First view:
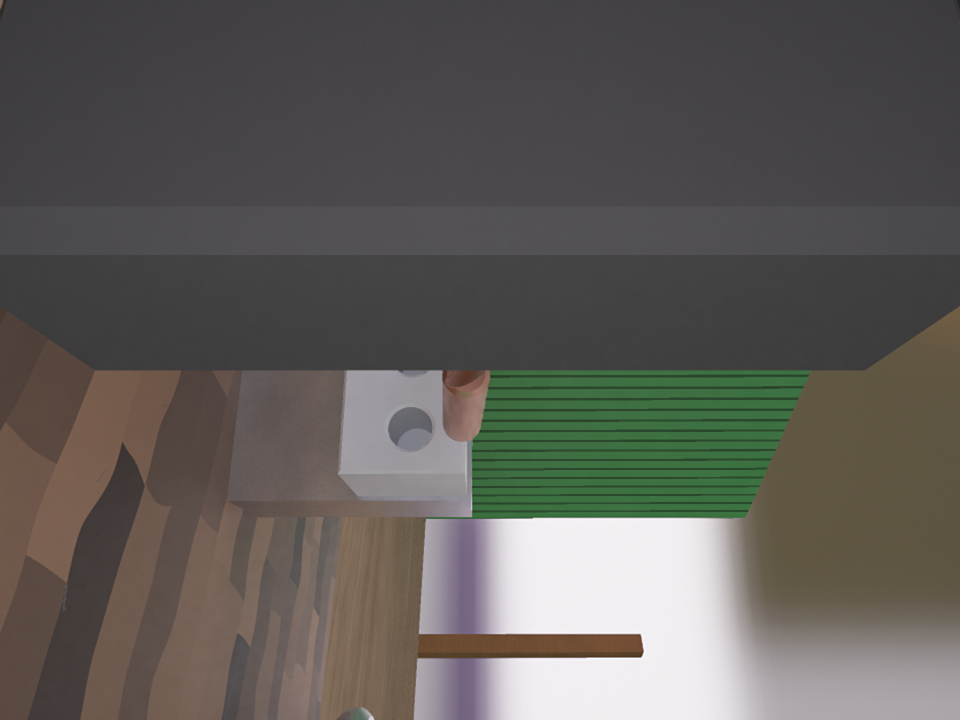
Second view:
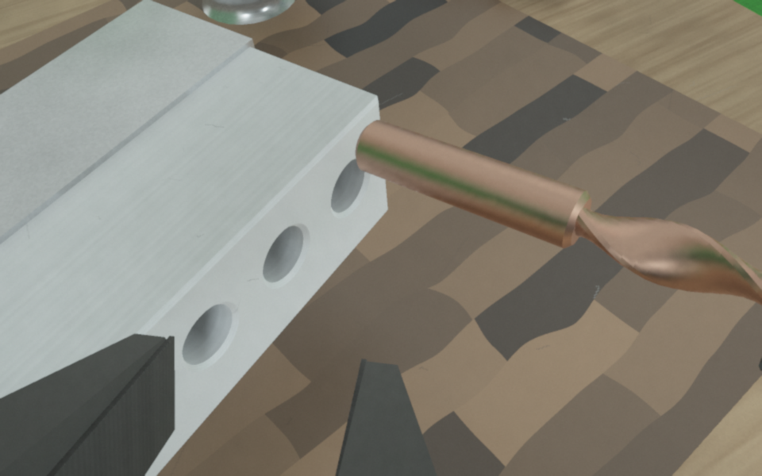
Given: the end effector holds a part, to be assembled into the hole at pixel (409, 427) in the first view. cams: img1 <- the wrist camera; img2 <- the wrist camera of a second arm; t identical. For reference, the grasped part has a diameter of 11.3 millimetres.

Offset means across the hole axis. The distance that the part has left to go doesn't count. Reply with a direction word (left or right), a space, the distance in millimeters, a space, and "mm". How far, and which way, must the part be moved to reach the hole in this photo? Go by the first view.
left 15.3 mm

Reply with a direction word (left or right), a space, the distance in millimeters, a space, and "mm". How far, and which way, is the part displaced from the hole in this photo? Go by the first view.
right 15.3 mm

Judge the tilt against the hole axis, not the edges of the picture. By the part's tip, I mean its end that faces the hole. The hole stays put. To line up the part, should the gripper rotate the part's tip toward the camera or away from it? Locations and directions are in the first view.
Rotate the tip 2° toward the camera.

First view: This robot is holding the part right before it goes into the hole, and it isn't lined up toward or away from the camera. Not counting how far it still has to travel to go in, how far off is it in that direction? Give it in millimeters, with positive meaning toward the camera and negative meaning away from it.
+4.1 mm

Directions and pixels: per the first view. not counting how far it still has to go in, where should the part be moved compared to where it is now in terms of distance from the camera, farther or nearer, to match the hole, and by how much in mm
farther, 4.1 mm

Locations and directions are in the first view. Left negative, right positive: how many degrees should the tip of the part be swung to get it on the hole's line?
2°

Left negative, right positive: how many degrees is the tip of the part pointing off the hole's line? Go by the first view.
-2°
